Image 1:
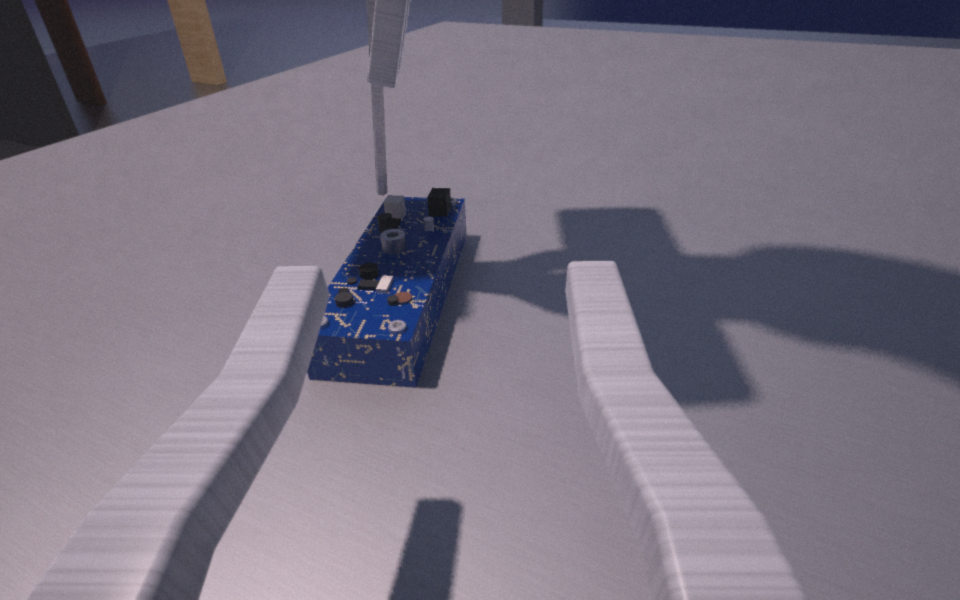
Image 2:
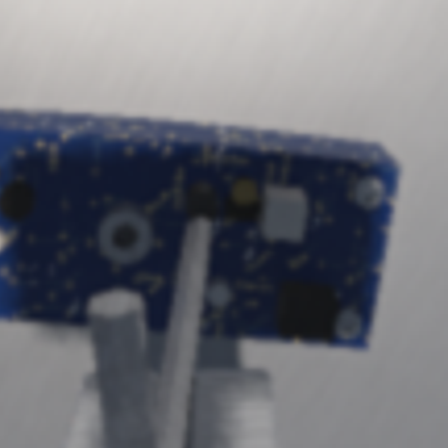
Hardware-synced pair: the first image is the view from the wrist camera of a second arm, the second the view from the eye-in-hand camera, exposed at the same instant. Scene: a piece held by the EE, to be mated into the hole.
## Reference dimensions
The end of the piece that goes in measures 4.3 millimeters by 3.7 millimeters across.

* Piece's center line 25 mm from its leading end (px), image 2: [189, 298]
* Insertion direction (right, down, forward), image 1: [0.03, 0.83, 0.56]
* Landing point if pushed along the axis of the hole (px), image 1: [385, 219]

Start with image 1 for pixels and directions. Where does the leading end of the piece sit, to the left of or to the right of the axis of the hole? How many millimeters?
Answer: 2 mm left
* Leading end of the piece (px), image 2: [199, 228]

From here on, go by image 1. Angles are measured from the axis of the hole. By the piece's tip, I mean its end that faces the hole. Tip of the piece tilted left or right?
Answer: Left

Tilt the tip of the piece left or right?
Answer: Right

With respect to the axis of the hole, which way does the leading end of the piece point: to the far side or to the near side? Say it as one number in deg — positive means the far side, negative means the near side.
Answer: 6
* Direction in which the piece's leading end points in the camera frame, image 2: [0.03, -0.57, 0.82]

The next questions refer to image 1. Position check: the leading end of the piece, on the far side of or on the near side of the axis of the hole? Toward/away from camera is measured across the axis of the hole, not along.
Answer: Far side

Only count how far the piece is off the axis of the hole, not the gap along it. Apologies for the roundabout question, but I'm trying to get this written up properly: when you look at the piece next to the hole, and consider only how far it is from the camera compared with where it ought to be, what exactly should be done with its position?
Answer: Move it closer to the camera
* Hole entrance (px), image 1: [392, 234]
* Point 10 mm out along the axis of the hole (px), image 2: [122, 255]

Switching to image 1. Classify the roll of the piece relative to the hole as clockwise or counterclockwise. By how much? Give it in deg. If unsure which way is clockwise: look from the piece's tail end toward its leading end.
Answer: Hard to tell from this view: probably between 6° clockwise and 34° counterclockwise. I'd look again from closer, or from another side.
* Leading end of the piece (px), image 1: [382, 193]
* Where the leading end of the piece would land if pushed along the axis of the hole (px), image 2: [198, 209]
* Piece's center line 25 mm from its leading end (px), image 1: [379, 132]
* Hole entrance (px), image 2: [125, 237]
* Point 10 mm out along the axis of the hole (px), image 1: [389, 210]
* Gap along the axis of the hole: 12 mm

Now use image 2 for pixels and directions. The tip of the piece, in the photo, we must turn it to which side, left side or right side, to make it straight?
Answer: left

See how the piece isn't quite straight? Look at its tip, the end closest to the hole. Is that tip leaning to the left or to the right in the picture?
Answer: Right
